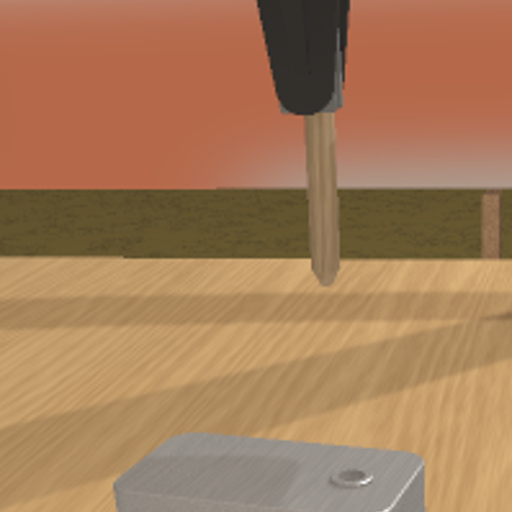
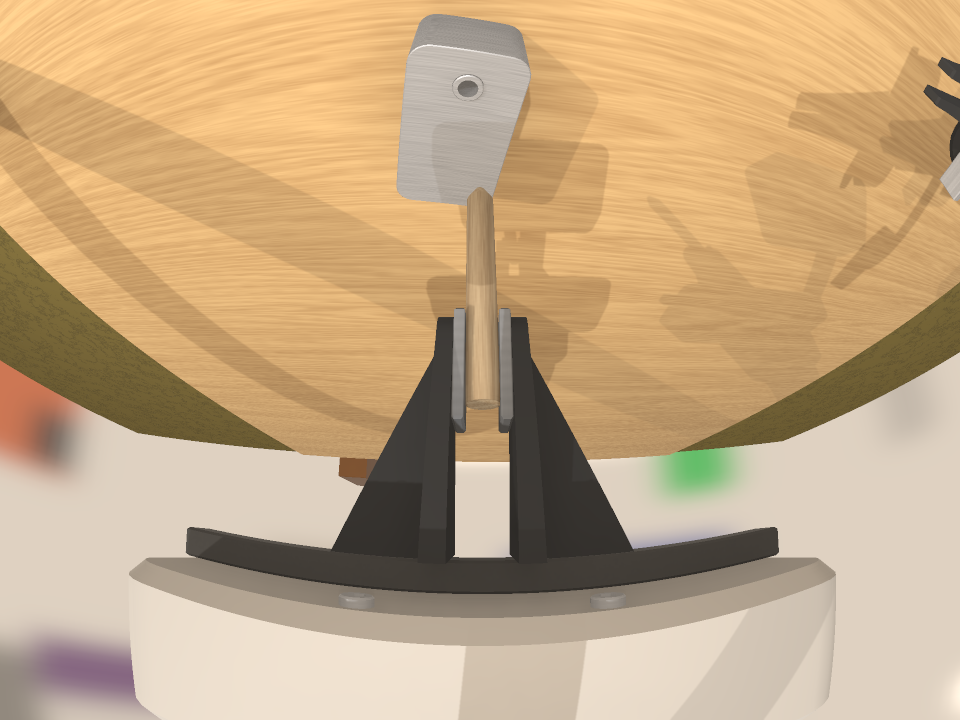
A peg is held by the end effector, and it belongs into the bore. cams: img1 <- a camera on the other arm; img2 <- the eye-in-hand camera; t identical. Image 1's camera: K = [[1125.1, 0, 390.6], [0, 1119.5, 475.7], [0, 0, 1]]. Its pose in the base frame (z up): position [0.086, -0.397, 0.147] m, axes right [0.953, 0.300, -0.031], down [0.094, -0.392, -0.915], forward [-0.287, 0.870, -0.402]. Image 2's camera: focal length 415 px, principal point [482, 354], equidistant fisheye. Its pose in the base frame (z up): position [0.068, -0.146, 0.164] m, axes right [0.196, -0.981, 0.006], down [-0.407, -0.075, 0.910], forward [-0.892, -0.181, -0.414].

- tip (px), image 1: [326, 284]
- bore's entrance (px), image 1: [351, 475]
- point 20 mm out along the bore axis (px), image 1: [348, 400]
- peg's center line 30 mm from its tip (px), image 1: [320, 150]
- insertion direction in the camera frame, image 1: [0.03, 0.92, 0.40]
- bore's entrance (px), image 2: [467, 88]
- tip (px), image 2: [479, 190]
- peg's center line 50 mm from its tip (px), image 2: [482, 370]
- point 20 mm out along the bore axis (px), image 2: [466, 119]
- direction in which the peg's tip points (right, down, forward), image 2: [-0.01, -0.90, 0.43]
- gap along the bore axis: 49.5 mm
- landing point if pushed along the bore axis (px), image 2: [479, 96]
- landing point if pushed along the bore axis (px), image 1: [337, 481]

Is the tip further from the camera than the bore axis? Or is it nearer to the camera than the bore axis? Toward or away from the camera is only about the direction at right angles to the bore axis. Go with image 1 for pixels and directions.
nearer

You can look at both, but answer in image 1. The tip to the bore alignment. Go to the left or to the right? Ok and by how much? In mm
right, 3.6 mm

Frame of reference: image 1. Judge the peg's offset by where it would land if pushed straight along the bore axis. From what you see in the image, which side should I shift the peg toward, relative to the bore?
The right

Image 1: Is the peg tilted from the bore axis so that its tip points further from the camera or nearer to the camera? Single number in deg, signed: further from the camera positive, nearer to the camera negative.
1

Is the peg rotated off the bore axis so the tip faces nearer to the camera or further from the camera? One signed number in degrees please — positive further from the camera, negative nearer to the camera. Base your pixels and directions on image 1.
1
